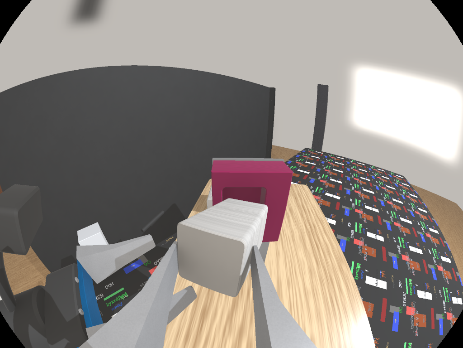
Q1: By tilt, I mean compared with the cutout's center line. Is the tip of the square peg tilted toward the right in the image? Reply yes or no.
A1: yes

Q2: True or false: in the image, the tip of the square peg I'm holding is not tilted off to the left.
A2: True

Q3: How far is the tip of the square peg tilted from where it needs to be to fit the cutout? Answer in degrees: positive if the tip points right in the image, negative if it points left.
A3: +18°

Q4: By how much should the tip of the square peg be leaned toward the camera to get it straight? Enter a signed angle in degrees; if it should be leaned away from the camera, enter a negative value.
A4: 24°

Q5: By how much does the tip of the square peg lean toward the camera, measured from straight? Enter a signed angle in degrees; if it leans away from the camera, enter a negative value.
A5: -24°

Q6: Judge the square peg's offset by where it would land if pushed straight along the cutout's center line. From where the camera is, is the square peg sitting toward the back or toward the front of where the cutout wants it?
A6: back

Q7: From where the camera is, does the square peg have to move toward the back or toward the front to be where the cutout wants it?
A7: front

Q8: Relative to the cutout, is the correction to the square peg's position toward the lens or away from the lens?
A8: Toward the lens

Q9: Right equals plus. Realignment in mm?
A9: 1.6 mm

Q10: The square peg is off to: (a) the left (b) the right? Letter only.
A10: a
